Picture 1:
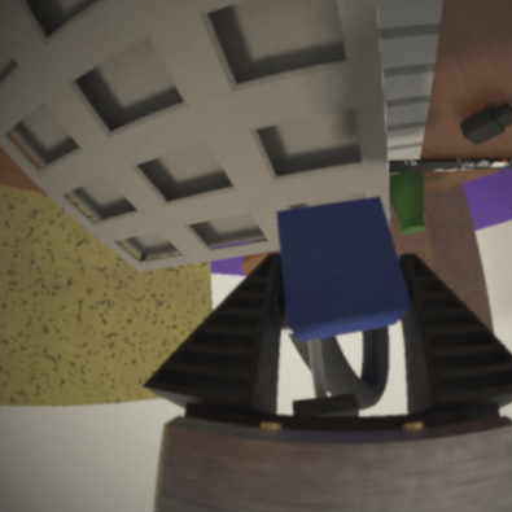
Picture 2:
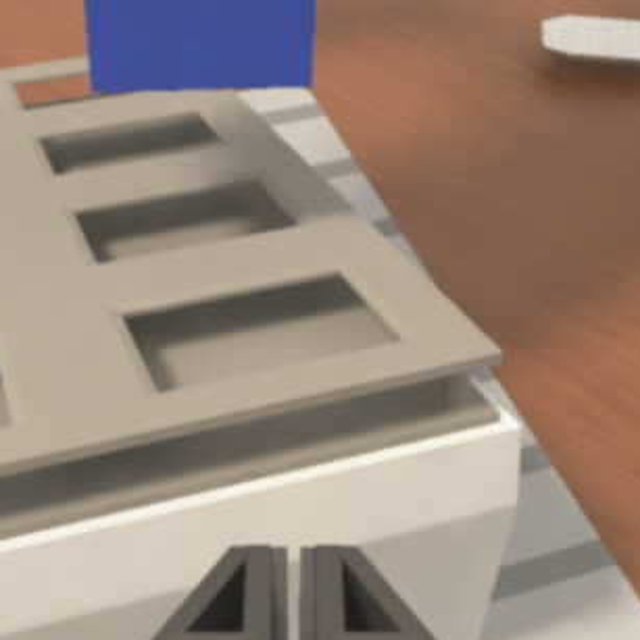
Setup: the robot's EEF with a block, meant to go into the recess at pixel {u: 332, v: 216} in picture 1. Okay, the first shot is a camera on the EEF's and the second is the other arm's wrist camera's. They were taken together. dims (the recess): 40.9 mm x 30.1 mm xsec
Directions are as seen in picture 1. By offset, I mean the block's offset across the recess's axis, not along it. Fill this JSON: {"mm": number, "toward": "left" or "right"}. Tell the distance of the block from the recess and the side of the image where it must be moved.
{"mm": 1.5, "toward": "right"}

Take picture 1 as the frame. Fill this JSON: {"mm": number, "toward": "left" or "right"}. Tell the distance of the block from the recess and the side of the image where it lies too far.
{"mm": 1.5, "toward": "left"}

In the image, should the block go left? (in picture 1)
No

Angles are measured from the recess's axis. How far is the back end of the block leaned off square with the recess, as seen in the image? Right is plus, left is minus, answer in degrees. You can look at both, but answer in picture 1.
5°

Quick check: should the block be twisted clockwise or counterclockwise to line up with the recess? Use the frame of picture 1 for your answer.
counterclockwise

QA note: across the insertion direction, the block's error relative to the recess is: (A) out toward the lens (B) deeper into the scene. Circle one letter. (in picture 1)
A

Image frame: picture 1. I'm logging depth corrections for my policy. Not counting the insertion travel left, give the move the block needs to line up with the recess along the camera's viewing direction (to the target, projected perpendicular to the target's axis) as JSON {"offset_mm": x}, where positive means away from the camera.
{"offset_mm": 40.6}

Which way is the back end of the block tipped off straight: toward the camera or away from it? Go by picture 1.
The back end is tipped away from the camera.
